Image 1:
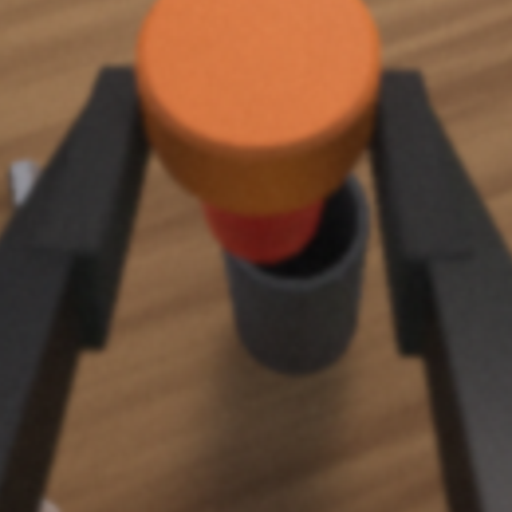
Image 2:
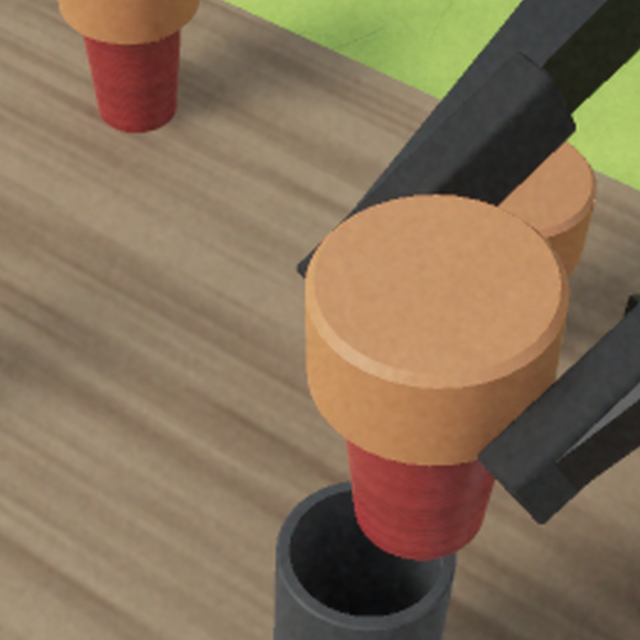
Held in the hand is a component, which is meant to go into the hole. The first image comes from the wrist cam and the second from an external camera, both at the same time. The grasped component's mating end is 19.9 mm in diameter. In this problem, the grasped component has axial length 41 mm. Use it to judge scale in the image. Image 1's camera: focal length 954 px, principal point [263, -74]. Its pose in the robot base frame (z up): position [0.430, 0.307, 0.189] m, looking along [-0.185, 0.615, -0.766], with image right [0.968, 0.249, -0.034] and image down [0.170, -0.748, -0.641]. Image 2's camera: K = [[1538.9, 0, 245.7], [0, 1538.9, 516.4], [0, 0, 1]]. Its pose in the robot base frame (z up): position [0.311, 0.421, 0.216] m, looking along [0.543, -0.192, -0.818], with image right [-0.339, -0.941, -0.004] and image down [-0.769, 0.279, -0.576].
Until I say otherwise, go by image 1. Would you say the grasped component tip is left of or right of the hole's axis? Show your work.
Bottom at [261, 206], hole at [293, 214]
Gap along the axis ≈ 12.7 mm
Pushed straight in, it lands at [264, 240]
Its miss has a component of 30.5 px left
Scale that way ≈ 6.39 px/mm
Offset = 30.5 / 6.39 = 4.8 mm
Answer: Left
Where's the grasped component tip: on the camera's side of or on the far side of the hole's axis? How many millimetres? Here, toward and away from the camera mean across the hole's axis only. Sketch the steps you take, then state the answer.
Image 1: bottom at [261, 206], hole at [293, 214]
Image 2: bottom at [419, 505], hole at [366, 551]
Let g be the gap along the axis, d the offset away from image 1's camera, and s the offset to the right in image 1
s ≈ -4.8 mm
In image 1 it looks 1.2 mm out along the axis: 0.39 g + 0.92 d + 0.04 s = 1.2
In image 2 it looks 6.5 mm out along the axis: 0.56 g - 0.58 d + 0.59 s = 6.5
Solving: g = 12.7 mm, d = -3.9 mm
Answer: Camera's side, 3.9 mm
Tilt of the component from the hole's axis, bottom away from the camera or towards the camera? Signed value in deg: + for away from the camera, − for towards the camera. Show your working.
Bottom at [261, 206]
30 mm back along its center line: [259, 95]
If it were straight, that would be at [252, 103]
The difference has a component of 7.9 px away from the camera
At about 7.27 px/mm, that's 7.9 / 7.27 = 1.1 mm
Its upper end leans asin(1.1 / 30) = 2° that way, so its bottom points towards the camera
Answer: -2
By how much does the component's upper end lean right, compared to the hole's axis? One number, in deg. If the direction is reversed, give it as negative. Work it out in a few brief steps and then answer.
Bottom at [261, 206]
30 mm back along its center line: [259, 95]
If it were straight, that would be at [252, 103]
The difference has a component of 6.6 px right
At about 8.24 px/mm, that's 6.6 / 8.24 = 0.8 mm
Its upper end leans asin(0.8 / 30) = 2° that way, so its bottom points left
Answer: +2
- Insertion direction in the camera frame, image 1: [0.03, 0.64, 0.77]
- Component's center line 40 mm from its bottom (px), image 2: [436, 286]
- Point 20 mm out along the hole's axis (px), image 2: [375, 461]
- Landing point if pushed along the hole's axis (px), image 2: [411, 560]
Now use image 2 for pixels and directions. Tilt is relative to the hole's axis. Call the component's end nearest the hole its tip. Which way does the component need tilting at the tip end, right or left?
Left
